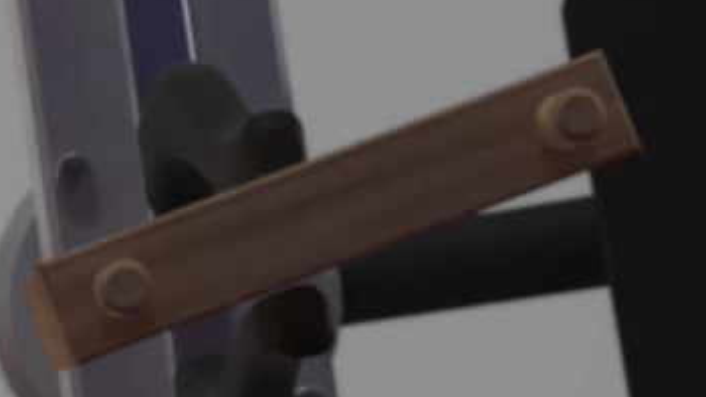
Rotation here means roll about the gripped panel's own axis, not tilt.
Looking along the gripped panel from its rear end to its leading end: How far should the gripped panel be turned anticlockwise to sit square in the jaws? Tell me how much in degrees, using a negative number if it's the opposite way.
13
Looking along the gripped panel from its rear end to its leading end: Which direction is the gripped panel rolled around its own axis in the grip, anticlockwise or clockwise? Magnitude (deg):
13° clockwise
